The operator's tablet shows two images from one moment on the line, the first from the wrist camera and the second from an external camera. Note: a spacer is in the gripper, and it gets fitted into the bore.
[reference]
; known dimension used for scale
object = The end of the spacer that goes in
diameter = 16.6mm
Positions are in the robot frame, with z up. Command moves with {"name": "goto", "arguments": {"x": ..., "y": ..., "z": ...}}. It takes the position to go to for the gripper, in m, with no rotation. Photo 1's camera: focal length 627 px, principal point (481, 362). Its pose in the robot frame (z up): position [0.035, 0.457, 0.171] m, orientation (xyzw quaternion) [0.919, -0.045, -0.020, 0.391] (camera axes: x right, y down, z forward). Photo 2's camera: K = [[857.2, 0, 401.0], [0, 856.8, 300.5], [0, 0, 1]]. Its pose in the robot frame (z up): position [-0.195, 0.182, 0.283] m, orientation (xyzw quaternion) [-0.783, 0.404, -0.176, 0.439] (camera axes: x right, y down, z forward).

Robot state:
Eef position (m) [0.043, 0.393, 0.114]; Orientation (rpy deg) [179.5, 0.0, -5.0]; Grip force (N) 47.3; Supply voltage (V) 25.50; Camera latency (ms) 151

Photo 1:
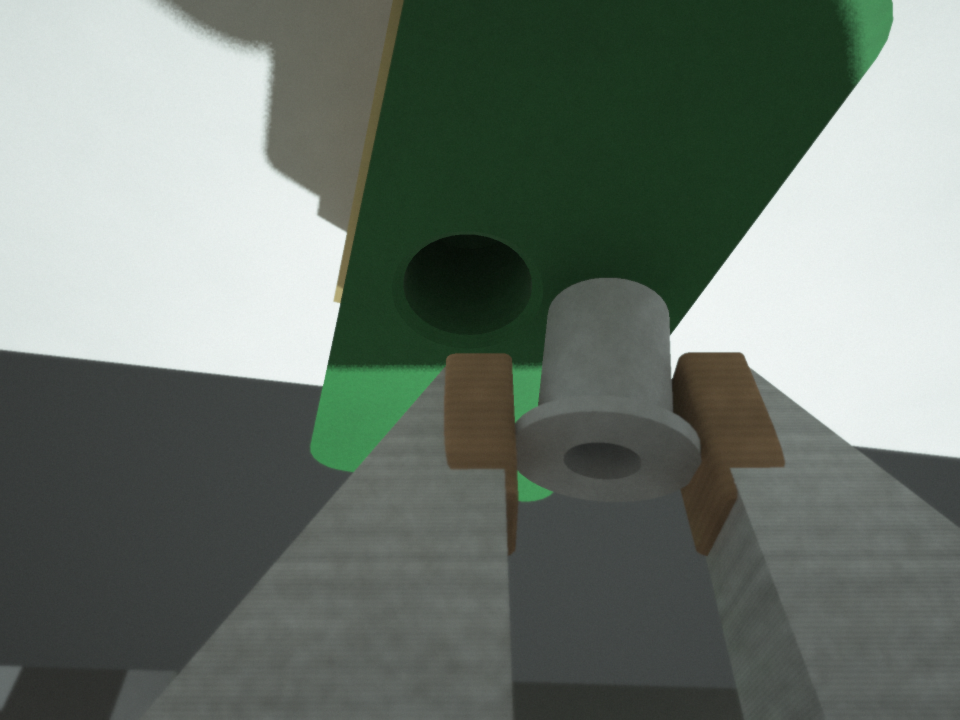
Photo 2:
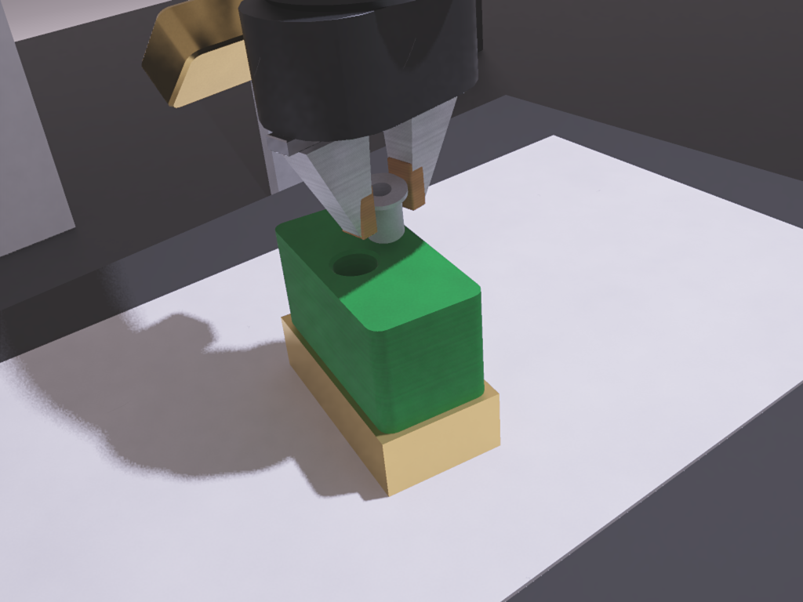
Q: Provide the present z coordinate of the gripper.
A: 0.114
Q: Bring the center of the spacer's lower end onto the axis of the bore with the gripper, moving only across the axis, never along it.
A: {"name": "goto", "arguments": {"x": 0.023, "y": 0.394, "z": 0.114}}
